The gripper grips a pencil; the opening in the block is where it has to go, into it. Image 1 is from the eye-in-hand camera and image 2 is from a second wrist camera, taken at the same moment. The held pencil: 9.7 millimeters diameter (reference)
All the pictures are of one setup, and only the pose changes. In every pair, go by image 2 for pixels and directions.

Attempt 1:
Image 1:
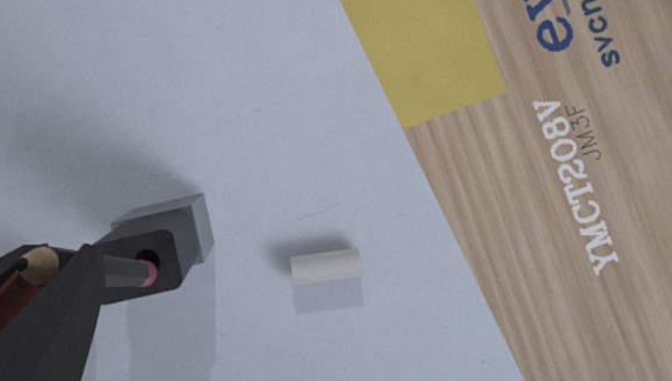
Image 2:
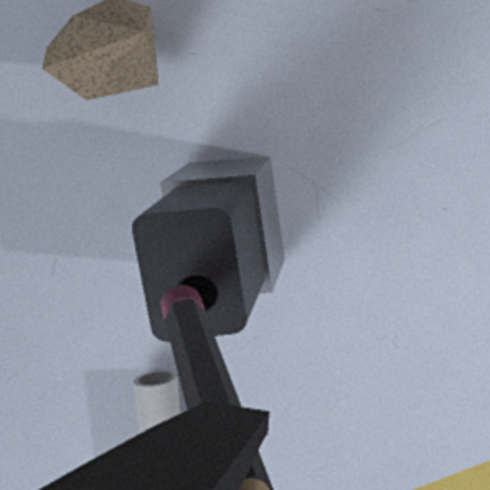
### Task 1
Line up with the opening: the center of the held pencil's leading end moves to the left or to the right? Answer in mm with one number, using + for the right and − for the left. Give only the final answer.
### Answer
3.2
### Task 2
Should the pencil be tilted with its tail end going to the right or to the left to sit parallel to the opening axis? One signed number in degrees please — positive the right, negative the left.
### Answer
-17.7
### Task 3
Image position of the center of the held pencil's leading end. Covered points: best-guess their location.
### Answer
(180, 301)

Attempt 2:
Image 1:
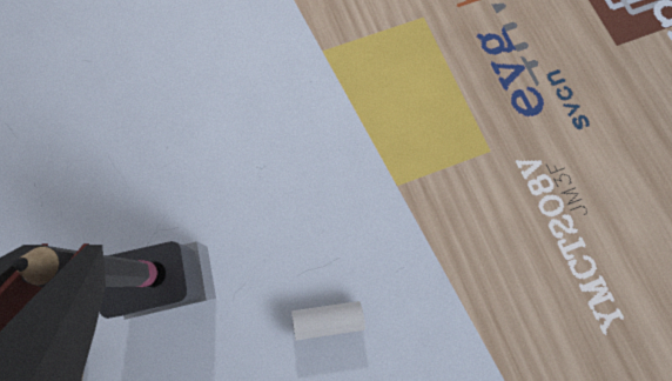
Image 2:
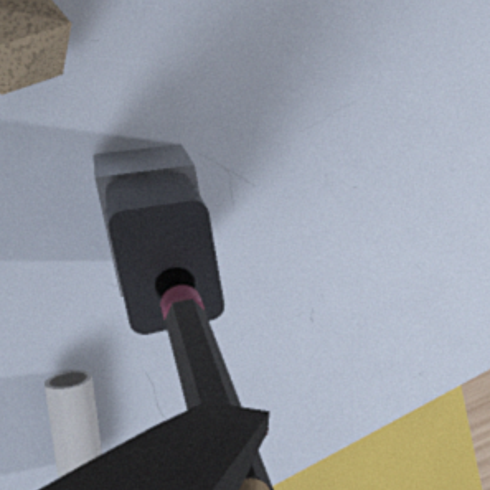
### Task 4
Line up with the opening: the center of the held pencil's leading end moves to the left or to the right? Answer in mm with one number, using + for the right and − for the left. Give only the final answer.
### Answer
0.0
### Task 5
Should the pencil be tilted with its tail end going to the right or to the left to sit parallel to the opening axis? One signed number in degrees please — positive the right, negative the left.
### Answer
0.0
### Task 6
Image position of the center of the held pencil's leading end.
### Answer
(180, 301)

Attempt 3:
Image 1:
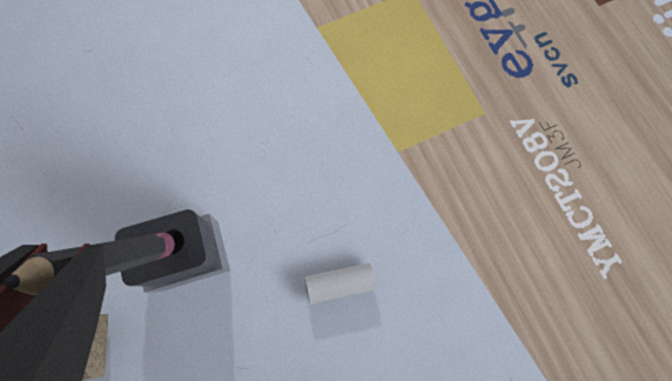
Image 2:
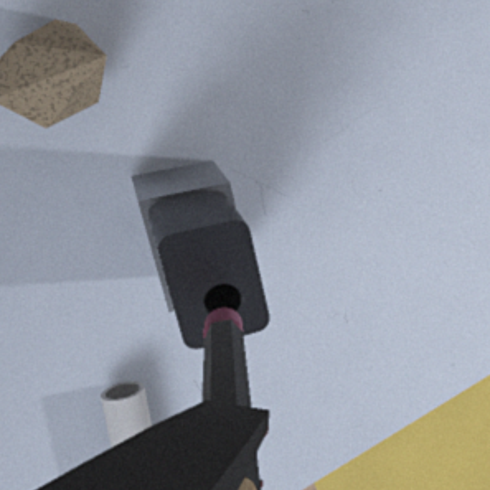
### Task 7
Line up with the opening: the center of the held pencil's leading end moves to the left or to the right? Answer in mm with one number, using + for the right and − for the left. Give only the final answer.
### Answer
2.4
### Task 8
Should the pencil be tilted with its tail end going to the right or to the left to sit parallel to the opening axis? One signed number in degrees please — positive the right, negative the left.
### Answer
5.4
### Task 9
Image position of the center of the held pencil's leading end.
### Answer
(223, 323)
